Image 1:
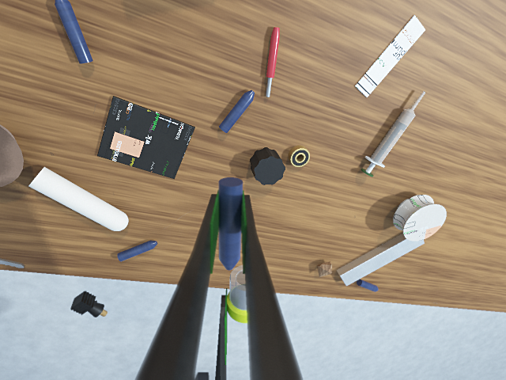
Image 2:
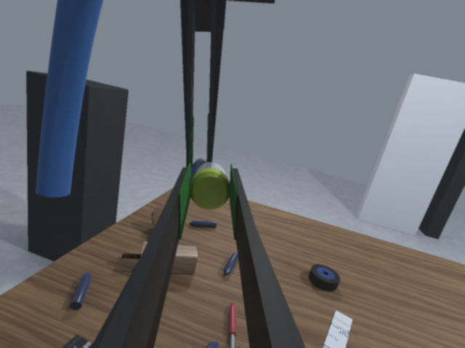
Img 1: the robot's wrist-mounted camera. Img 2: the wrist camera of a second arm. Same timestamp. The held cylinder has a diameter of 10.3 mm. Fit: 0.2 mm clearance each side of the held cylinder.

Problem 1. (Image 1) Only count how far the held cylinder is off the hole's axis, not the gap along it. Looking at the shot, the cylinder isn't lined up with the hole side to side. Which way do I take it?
Right

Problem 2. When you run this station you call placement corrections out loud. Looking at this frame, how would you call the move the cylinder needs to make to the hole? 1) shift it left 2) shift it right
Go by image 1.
2

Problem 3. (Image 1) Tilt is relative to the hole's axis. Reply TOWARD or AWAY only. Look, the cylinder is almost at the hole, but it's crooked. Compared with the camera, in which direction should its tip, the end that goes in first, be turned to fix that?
AWAY

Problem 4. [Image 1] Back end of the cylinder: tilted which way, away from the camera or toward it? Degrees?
Away from the camera, 6.9°

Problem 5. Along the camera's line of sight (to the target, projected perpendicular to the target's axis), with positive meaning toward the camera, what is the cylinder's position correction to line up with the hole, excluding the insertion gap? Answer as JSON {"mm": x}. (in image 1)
{"mm": 2}
